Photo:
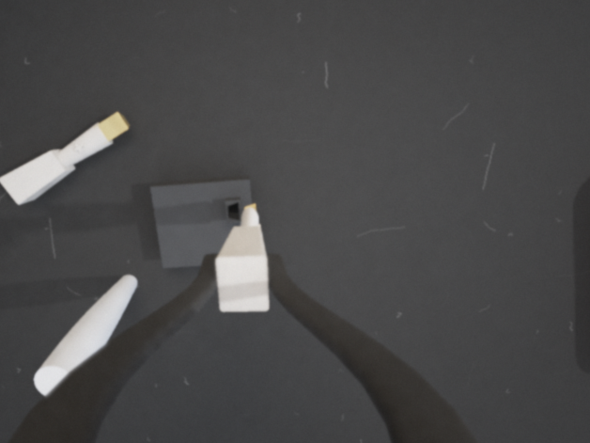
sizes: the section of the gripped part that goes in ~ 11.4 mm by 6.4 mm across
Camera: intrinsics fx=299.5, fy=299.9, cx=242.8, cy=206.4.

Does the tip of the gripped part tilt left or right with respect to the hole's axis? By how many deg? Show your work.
Tip at x=250, y=212
50 mm back along its center line: x=247, y=242
If it were straight, that would be at x=253, y=242
The difference has a component of 6.0 px left
At about 2.23 px/mm, that's 6.0 / 2.23 = 2.7 mm
Its tail end leans asin(2.7 / 50) = 3° that way, so its tip points right
=> Right, 3°

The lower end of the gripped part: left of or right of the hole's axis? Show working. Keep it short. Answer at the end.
Tip at x=250, y=212, hole at x=233, y=211
Gap along the axis ≈ 2.2 mm
Pushed straight in, it lands at x=250, y=211
Its miss has a component of 17.1 px right
Scale that way ≈ 1.62 px/mm
Offset = 17.1 / 1.62 = 10.6 mm
=> Right

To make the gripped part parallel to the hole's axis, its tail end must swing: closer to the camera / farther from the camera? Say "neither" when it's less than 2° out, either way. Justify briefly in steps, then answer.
If it were straight, the gripped part would be seen about 16° from end-on
It's seen about 16° from end-on
Its tail end leans 16 - 16 = 0°
=> neither
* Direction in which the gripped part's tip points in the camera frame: [0.05, -0.25, 0.97]
